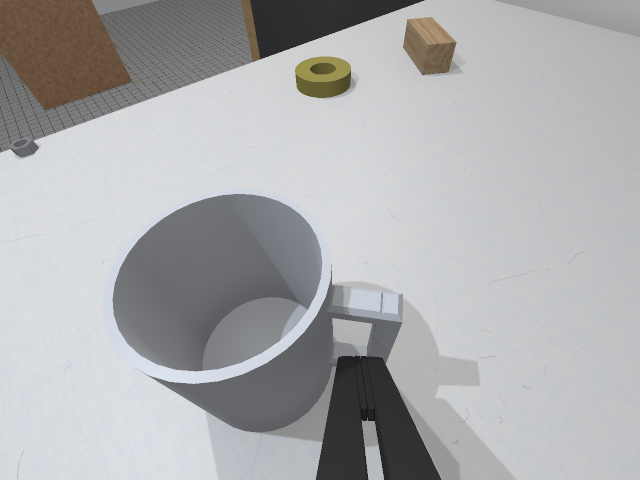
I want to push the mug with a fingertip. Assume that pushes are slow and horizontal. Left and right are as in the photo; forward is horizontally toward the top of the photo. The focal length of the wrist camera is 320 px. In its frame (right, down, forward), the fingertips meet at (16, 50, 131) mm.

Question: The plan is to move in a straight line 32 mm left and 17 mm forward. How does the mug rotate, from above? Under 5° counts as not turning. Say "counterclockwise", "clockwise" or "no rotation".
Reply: no rotation
